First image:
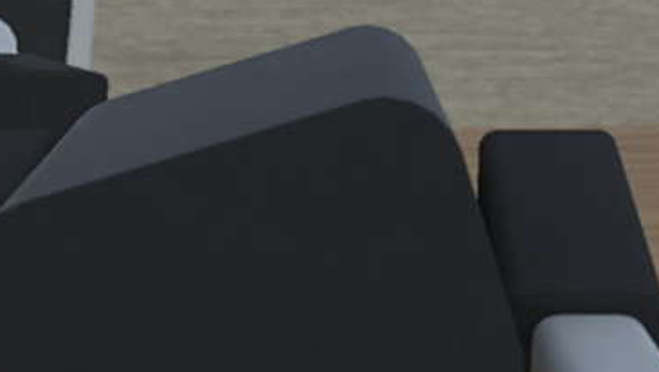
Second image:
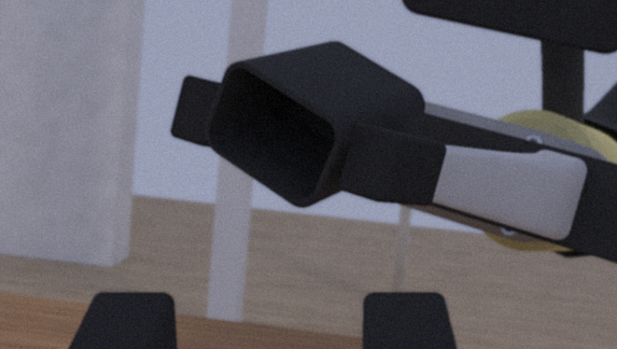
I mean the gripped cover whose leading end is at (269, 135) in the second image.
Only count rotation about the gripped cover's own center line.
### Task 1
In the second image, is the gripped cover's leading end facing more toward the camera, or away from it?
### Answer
toward
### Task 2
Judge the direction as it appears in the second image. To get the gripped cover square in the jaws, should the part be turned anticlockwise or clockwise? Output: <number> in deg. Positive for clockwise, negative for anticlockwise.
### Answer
-17
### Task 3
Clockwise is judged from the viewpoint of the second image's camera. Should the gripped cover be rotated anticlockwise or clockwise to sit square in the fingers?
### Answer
anticlockwise
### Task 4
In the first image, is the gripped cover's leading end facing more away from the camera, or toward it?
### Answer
away
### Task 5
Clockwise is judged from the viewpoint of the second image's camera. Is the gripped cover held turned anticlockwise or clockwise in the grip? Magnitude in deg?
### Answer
clockwise, 17 degrees
